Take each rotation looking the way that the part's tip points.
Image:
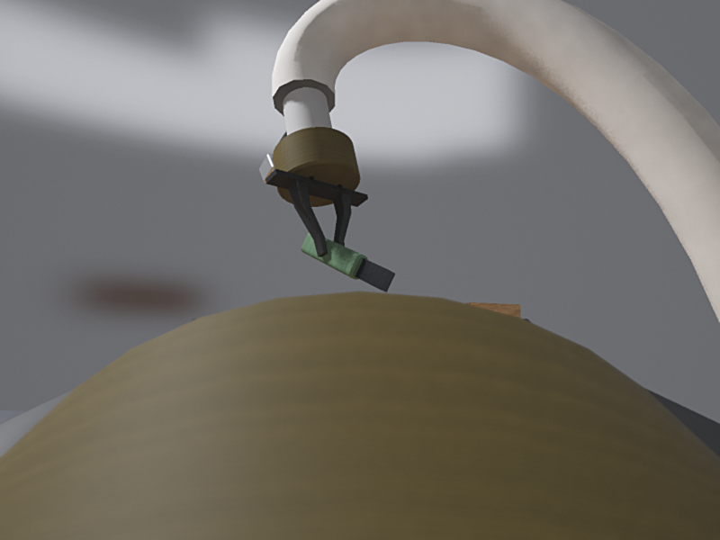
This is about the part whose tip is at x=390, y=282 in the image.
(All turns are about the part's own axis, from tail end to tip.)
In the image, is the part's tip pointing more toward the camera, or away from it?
toward
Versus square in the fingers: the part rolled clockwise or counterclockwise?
counterclockwise
